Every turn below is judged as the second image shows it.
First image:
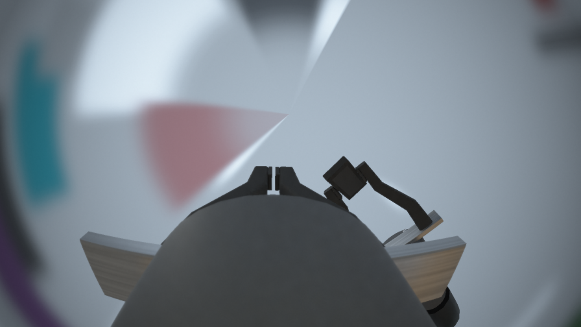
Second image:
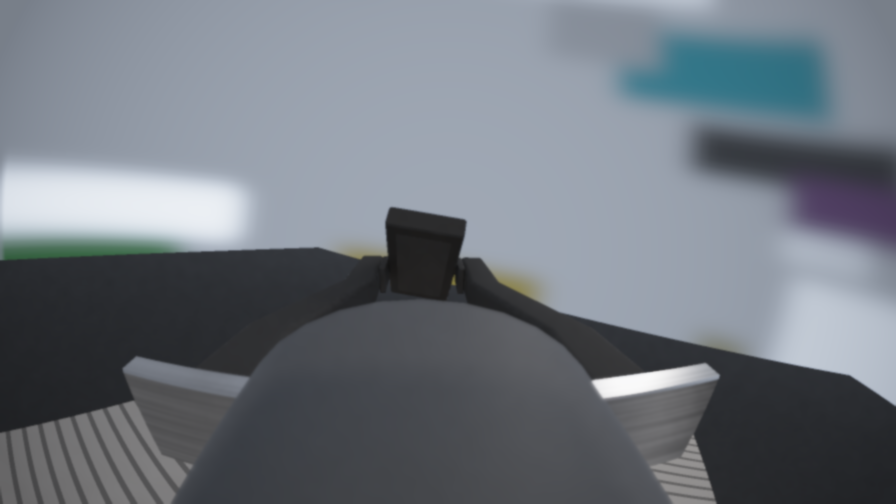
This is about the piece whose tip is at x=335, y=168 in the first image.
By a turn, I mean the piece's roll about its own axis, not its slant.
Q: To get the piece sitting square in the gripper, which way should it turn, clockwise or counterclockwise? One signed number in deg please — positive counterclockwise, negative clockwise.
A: +9
